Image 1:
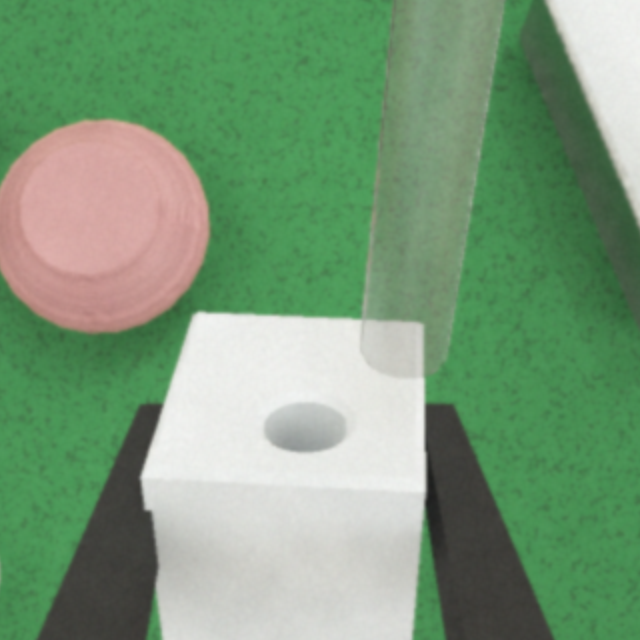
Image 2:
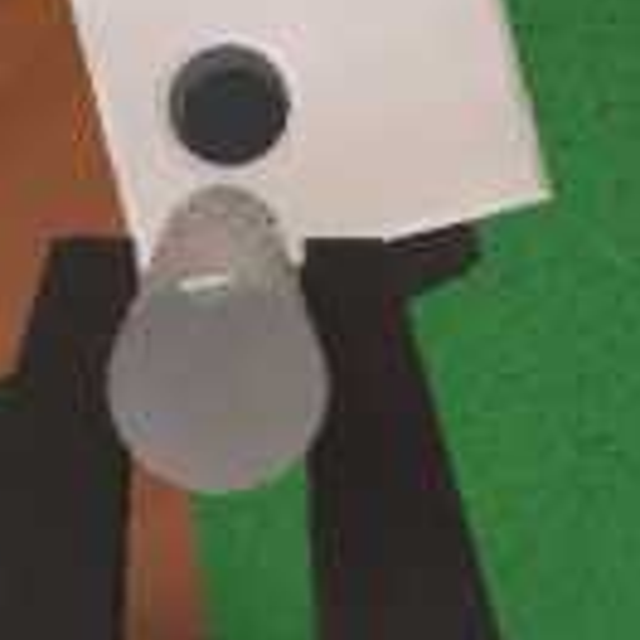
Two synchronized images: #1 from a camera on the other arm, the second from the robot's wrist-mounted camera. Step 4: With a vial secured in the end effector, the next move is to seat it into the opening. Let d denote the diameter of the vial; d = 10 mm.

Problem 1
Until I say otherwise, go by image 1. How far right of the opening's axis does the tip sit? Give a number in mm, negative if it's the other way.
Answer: 11

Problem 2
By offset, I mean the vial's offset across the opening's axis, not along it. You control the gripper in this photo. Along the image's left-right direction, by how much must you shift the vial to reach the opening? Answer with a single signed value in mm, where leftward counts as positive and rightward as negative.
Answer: +11 mm

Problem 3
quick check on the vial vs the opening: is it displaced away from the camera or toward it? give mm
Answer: toward the camera, 4 mm

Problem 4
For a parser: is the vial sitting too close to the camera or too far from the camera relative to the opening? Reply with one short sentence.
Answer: It is too close to the camera.

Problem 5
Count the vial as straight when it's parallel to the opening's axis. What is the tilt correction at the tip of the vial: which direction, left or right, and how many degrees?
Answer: Right, 3°
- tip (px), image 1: (402, 356)
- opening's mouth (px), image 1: (305, 420)
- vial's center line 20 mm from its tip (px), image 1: (423, 195)
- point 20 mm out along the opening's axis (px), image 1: (304, 281)
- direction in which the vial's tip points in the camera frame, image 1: [-0.05, 0.79, 0.61]
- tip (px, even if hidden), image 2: (222, 244)
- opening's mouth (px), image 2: (228, 104)
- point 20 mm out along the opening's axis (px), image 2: (224, 96)
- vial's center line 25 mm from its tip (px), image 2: (221, 269)
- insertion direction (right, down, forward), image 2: [0.05, -0.02, 1.00]
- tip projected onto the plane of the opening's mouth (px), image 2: (224, 241)
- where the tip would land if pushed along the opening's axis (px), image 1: (396, 441)
